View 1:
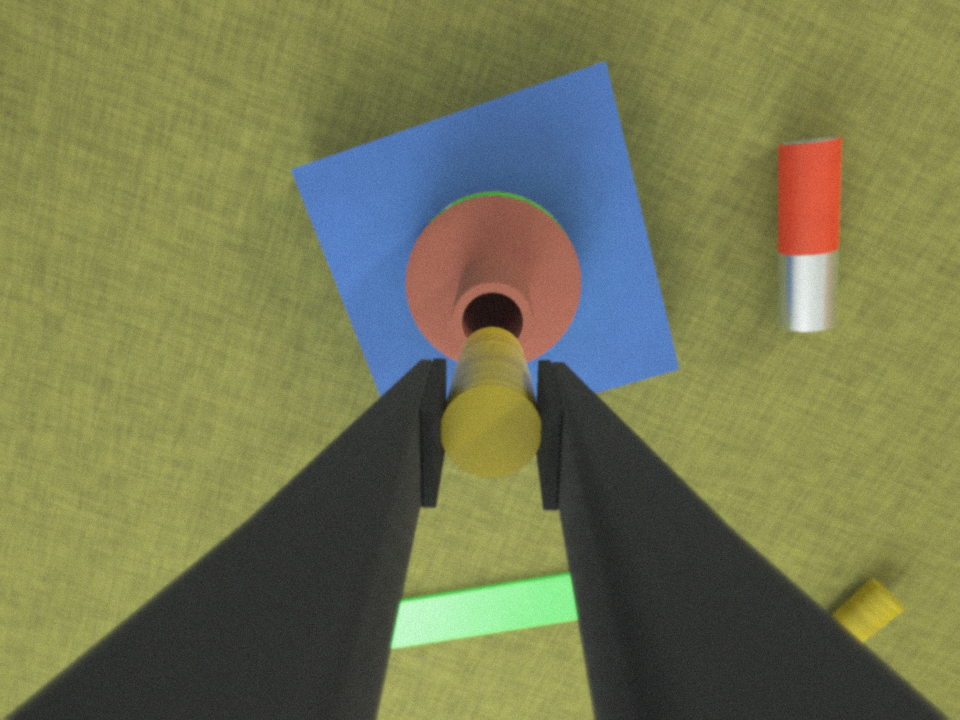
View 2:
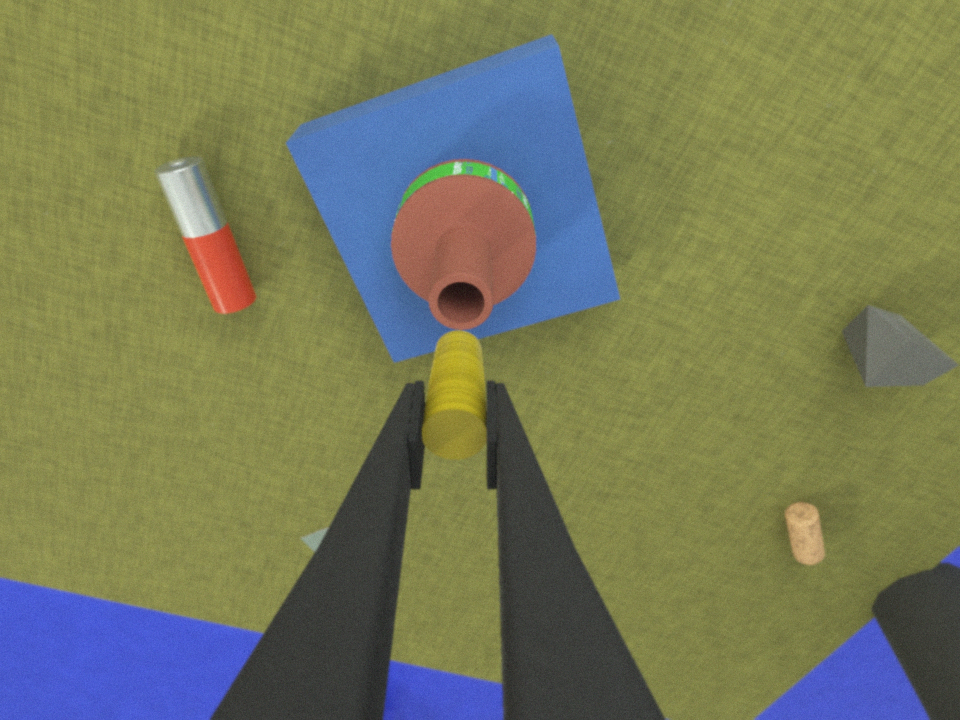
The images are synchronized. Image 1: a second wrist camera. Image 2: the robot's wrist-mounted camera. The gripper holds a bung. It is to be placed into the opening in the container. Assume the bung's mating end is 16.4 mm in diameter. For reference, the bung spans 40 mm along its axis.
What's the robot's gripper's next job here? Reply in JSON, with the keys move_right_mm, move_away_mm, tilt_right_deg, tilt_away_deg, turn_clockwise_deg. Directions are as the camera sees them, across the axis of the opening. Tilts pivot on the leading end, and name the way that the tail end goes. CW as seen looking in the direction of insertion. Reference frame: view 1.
{"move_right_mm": 0.0, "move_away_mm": 0.0, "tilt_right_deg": 0, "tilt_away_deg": 0, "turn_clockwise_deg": 0}
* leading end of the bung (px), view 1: (491, 357)
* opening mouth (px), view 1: (492, 322)
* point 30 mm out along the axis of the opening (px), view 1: (491, 357)
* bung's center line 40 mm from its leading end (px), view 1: (491, 431)
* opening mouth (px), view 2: (461, 302)
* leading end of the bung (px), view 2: (458, 349)
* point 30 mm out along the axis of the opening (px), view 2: (458, 350)
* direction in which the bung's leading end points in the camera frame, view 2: [0.00, -0.57, 0.83]
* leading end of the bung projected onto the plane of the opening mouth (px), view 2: (461, 302)
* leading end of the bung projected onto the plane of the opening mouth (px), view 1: (492, 322)
